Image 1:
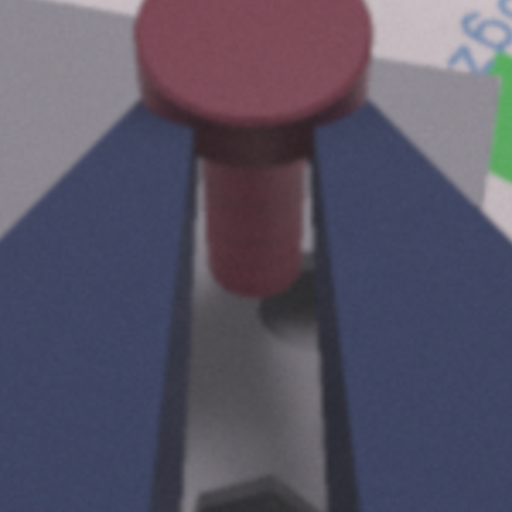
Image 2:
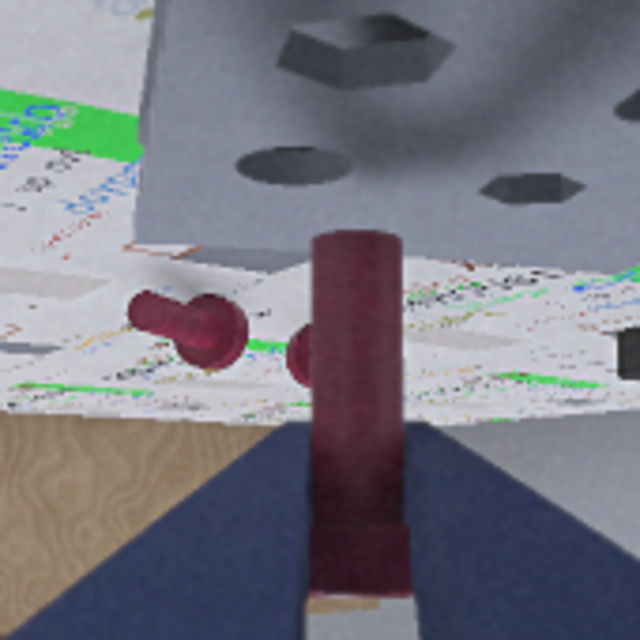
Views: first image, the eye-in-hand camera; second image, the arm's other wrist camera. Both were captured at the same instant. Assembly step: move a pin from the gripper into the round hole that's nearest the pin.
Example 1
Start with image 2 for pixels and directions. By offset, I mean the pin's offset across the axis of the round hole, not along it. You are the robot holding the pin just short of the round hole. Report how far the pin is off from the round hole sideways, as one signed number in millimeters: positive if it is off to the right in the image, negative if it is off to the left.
+6.8 mm
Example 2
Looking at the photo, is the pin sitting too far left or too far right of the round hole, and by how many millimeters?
Too far right, 6.8 mm
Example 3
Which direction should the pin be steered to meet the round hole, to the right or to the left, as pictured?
It should be steered to the left.
